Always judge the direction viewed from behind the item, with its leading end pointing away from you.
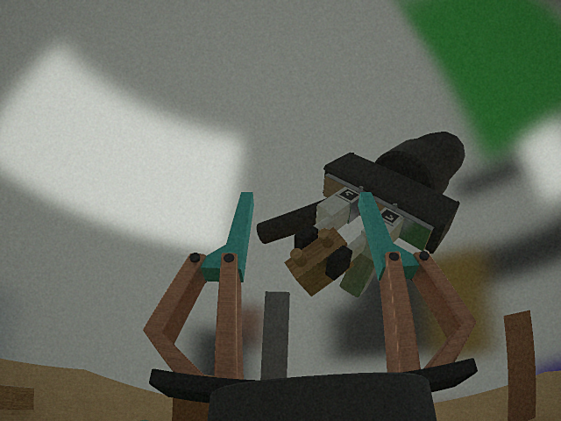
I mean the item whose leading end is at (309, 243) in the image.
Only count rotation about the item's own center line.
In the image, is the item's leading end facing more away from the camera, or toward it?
toward
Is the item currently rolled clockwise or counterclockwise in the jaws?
counterclockwise
